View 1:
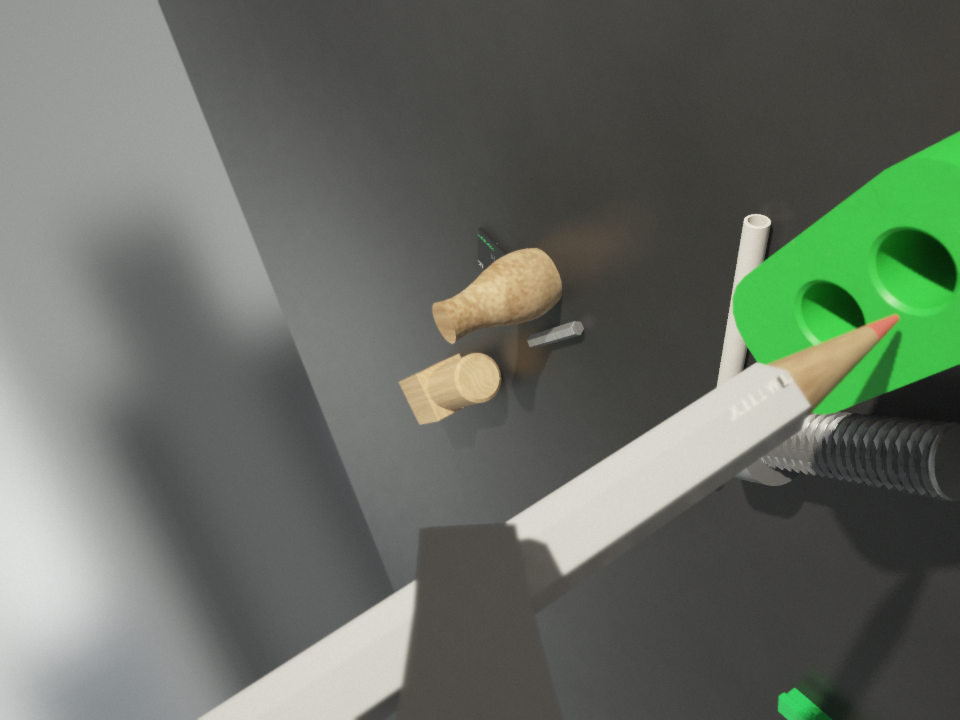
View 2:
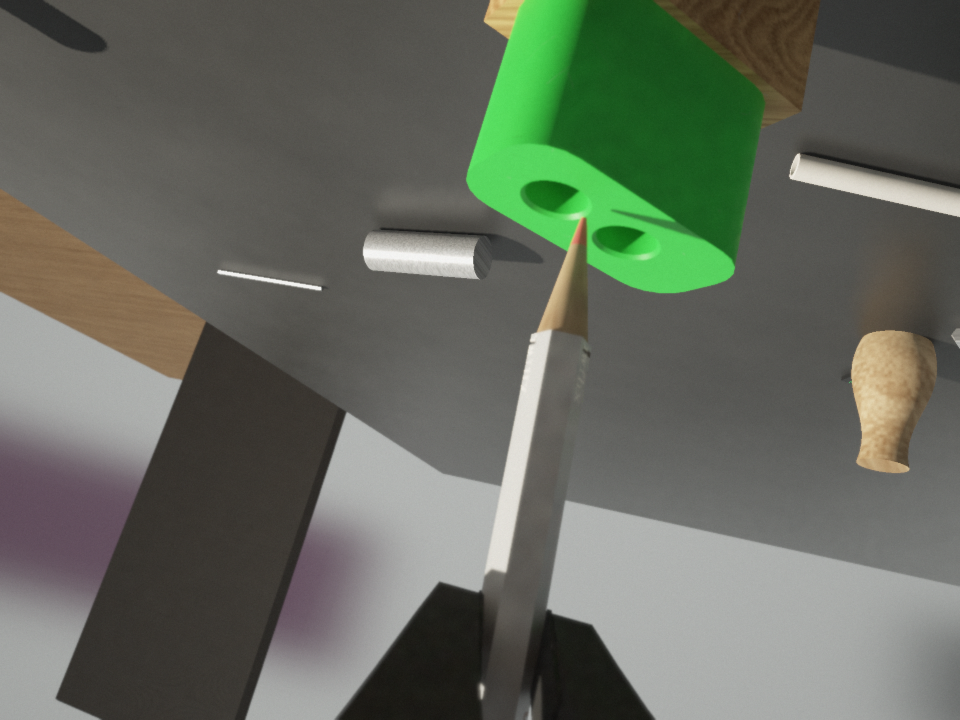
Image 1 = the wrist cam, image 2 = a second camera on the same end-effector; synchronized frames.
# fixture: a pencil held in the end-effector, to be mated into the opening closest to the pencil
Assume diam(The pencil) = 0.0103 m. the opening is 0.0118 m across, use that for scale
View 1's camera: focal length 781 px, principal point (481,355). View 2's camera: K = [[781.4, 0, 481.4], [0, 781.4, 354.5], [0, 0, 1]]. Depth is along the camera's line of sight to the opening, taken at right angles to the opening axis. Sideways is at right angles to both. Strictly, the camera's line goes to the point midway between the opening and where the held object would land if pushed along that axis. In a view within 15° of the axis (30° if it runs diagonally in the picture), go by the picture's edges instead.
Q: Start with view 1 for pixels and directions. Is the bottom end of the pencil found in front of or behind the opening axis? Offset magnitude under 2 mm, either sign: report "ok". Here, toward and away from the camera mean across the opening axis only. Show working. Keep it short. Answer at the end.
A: View 1: leading end at (896,317), opening at (911,271)
View 2: leading end at (584,218), opening at (555,200)
Let g be the gap along the axis, d the offset away from view 1's camera, and s the offset downward in view 1
s ≈ 4.3 mm
In view 1 it looks 4.9 mm out along the axis: 0.65 g + 0.76 d - 0.02 s = 4.9
In view 2 it looks 5.7 mm across the axis (right is positive): 0.88 d + 0.48 s = 5.7
Solving: g = 2.8 mm, d = 4.1 mm
=> Behind
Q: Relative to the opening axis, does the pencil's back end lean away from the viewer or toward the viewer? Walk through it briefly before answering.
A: Leading end at (896,317)
50 mm back along its center line: (619,501)
If it were straight, that would be at (623,489)
The difference has a component of 10.6 px away from the viewer
At about 3.63 px/mm, that's 10.6 / 3.63 = 2.9 mm
Its back end leans asin(2.9 / 50) = 3° that way, so its leading end points toward the viewer
=> Away
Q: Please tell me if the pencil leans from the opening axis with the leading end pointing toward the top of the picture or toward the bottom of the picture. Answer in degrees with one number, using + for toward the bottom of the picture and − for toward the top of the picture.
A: -1
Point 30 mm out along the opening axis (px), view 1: (758,363)
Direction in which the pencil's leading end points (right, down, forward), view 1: [0.83, -0.46, 0.32]
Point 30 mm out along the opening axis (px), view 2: (514,354)
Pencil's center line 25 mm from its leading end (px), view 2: (559,351)
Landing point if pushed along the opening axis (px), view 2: (587,204)
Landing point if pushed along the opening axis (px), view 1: (909,309)
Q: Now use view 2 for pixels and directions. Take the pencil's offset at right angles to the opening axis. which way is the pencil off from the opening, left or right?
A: right
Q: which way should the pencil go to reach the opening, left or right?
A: left
